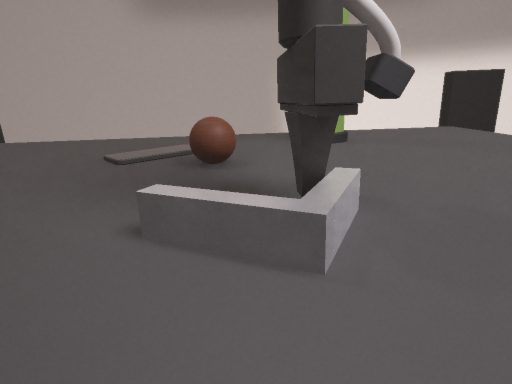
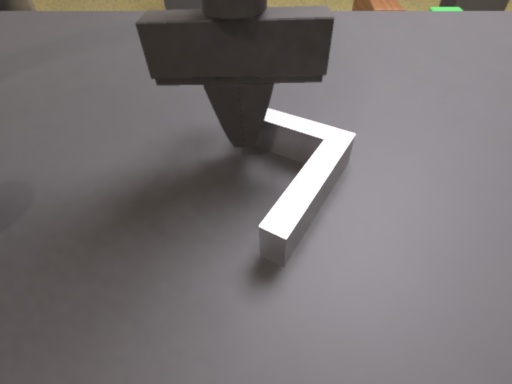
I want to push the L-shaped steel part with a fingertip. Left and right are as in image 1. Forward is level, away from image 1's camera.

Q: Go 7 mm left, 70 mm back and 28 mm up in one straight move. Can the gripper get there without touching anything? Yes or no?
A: No
